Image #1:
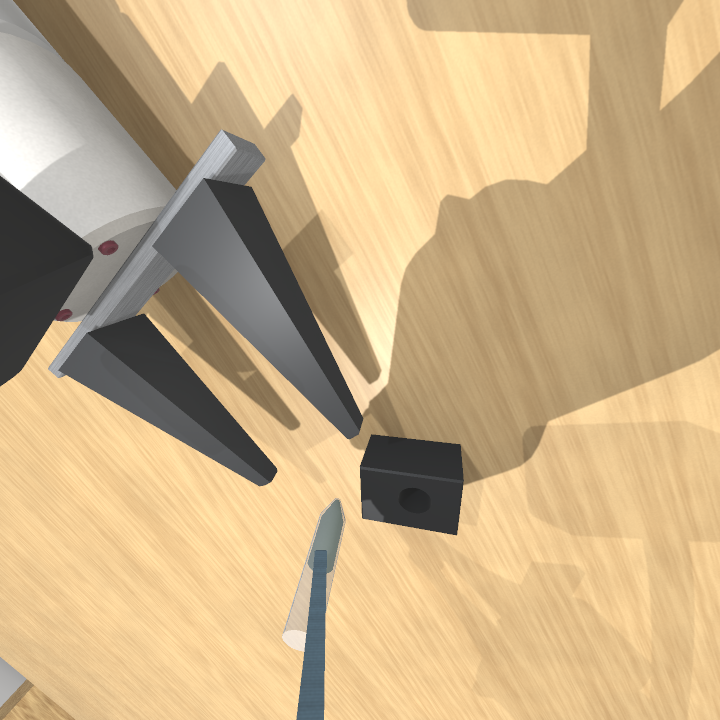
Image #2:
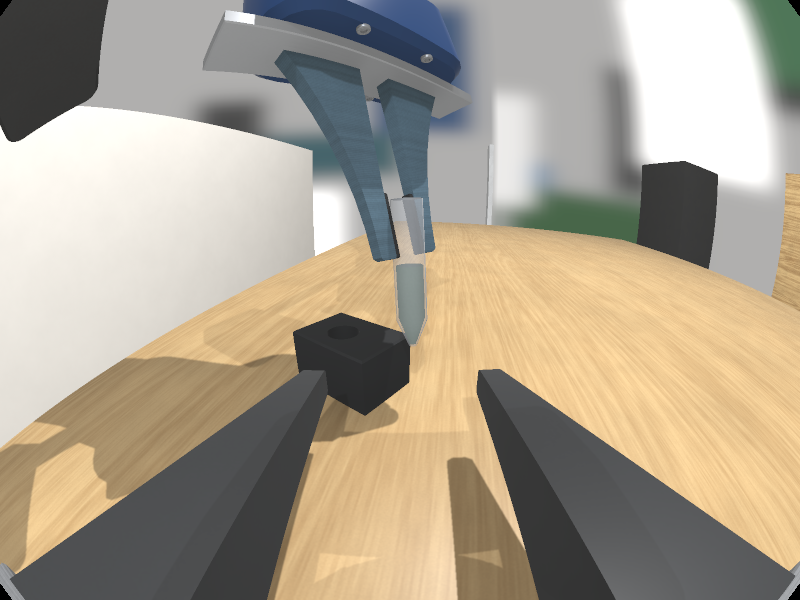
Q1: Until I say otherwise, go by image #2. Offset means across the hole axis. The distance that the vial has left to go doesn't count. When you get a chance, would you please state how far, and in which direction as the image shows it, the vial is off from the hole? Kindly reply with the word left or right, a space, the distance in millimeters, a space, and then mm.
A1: right 28.6 mm
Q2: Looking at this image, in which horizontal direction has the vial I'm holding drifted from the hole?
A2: To the right.
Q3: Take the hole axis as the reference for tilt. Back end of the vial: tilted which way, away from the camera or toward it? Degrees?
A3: Away from the camera, 5°
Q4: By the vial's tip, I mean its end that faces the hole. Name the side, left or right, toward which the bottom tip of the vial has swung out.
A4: right
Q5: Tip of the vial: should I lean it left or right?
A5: Left.
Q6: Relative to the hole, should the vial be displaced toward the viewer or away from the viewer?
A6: Away from the viewer
